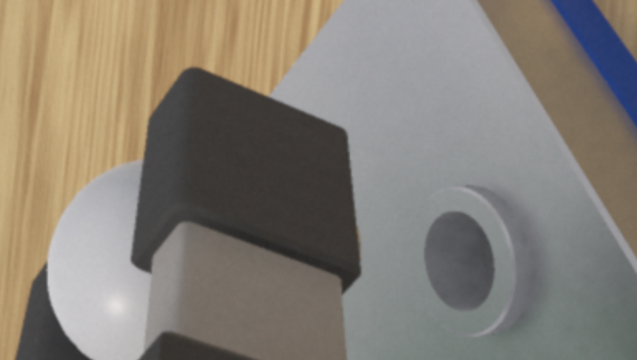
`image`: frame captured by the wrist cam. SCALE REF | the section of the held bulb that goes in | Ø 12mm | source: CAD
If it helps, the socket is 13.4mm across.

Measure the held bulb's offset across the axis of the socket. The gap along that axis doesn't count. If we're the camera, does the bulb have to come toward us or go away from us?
away from us

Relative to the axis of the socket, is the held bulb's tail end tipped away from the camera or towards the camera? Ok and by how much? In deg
3.8° towards

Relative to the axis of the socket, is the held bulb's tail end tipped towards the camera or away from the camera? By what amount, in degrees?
3.8° towards
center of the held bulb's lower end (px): [330, 245]
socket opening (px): [458, 260]
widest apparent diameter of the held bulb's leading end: 100 px
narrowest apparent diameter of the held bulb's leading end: 64 px
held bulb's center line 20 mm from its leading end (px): [195, 259]
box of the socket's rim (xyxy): [424, 211, 494, 311]
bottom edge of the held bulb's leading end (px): [336, 295]
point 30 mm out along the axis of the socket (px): [285, 280]
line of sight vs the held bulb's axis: 47.4°
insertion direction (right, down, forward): [0.80, 0.11, 0.58]
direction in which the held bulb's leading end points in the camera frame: [0.76, 0.13, 0.63]
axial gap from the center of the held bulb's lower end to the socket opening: 26.7 mm
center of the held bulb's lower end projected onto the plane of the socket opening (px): [481, 230]
